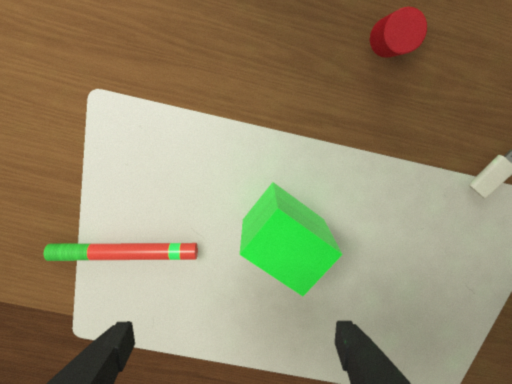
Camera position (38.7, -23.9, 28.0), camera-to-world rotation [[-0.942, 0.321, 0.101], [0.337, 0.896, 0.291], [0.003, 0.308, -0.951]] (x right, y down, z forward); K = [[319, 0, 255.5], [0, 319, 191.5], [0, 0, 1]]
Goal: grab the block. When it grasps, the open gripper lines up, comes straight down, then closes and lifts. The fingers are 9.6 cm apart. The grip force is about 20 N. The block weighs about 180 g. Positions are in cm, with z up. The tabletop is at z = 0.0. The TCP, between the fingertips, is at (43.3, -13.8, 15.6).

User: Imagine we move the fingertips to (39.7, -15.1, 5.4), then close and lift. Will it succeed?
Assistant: No.

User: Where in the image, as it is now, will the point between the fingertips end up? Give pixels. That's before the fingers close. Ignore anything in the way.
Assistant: (281, 208)

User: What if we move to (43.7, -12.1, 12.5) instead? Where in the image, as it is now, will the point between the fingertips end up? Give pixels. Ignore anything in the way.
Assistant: (242, 318)

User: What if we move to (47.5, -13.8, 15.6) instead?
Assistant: (155, 356)

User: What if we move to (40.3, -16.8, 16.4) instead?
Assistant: (276, 271)

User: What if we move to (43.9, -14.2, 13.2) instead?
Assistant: (224, 298)

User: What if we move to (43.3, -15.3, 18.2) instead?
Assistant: (217, 352)

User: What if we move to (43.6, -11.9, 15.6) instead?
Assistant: (244, 362)

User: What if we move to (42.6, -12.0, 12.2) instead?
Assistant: (260, 311)

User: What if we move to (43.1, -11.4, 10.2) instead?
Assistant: (256, 299)
